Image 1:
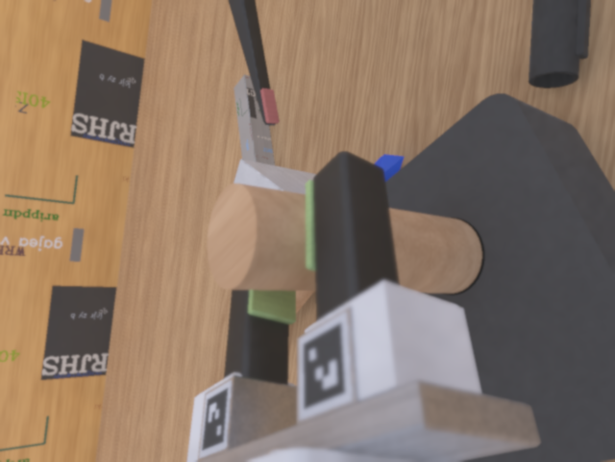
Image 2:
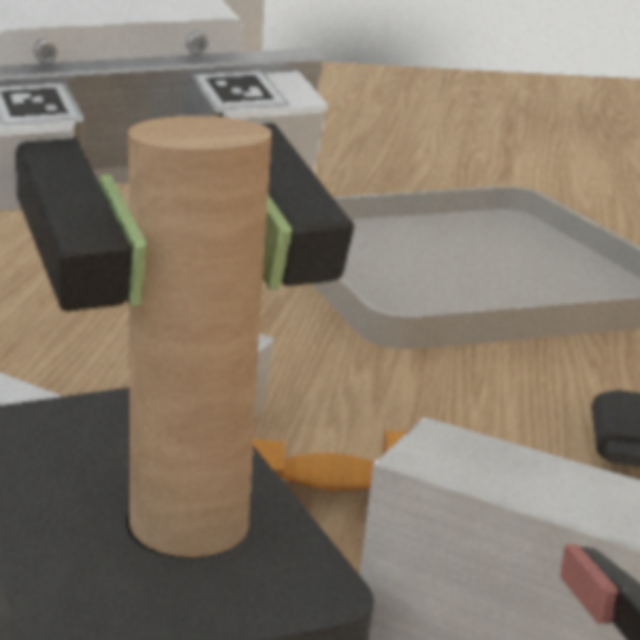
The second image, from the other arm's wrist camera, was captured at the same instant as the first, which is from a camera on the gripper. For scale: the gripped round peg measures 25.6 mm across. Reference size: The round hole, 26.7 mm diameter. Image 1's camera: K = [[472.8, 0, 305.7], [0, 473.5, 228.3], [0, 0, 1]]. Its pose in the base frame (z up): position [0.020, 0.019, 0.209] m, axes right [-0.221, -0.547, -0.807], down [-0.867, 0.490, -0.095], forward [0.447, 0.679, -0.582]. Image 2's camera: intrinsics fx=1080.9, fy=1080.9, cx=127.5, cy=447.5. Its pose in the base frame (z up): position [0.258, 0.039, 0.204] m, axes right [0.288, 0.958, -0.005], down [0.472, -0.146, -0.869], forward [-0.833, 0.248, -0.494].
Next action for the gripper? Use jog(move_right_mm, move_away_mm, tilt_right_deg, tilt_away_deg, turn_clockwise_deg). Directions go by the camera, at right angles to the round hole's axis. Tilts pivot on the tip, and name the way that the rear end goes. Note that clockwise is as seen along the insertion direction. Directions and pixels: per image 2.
jog(-0.5, 0.2, 0, 0, 0)
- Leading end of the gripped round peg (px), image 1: (448, 255)
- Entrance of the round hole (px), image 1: (450, 256)
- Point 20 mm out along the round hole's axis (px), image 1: (410, 252)
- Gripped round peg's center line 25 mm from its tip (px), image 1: (398, 251)
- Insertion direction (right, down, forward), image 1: [0.81, 0.09, 0.58]
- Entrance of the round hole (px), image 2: (187, 522)
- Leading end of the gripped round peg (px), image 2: (189, 522)
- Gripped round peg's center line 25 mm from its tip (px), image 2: (191, 420)
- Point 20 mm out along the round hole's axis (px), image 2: (189, 442)
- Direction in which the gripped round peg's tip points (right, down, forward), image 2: [0.01, 0.87, 0.49]
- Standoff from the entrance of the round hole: 0 mm
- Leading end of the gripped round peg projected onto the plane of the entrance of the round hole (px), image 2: (189, 523)
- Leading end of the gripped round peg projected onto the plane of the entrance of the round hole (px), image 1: (449, 255)
